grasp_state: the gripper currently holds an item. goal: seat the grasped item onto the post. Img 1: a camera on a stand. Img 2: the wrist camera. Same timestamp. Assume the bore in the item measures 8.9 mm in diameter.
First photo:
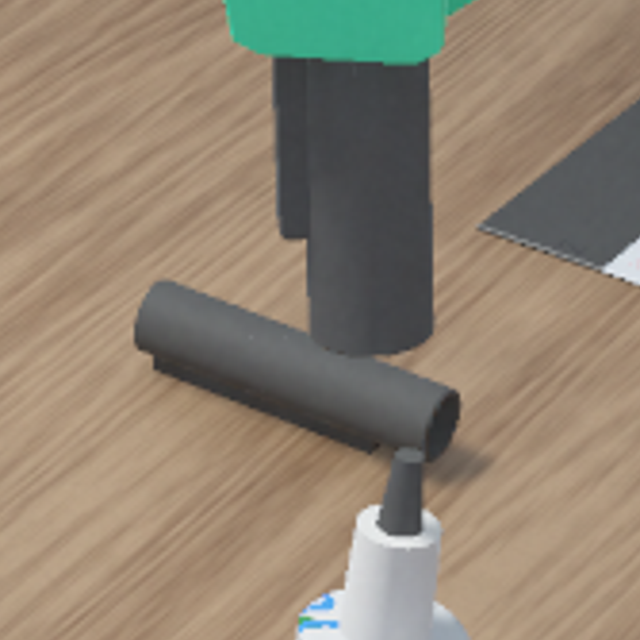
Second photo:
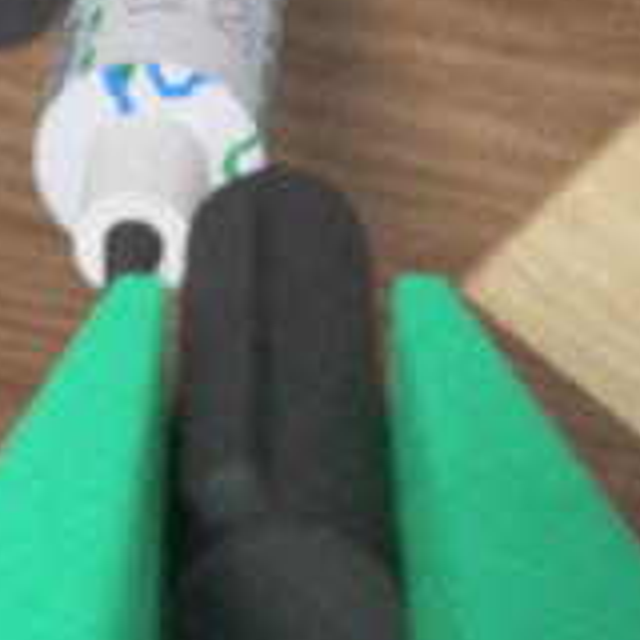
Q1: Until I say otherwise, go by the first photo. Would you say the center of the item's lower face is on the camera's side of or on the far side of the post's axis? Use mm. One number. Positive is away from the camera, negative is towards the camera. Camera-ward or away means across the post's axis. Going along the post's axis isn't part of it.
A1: +10.5
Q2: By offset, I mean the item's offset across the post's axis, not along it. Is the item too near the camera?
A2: No
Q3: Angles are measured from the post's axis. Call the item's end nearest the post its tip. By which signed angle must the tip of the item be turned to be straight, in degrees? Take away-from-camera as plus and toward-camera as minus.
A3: +5°
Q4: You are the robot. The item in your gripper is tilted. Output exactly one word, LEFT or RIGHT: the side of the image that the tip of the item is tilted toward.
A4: RIGHT
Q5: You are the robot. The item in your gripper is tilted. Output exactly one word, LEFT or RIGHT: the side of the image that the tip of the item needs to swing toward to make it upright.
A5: LEFT
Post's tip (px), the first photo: [409, 455]
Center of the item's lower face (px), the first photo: [371, 333]
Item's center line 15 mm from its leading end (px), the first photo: [367, 166]
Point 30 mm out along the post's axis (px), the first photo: [455, 130]
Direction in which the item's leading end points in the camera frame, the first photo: [0.03, 0.87, 0.50]
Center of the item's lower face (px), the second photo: [276, 254]
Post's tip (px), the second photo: [122, 302]
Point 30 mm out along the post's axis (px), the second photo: [66, 605]
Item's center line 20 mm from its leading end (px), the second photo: [279, 391]
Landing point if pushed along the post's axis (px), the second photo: [280, 209]
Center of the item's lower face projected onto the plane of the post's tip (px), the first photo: [364, 388]
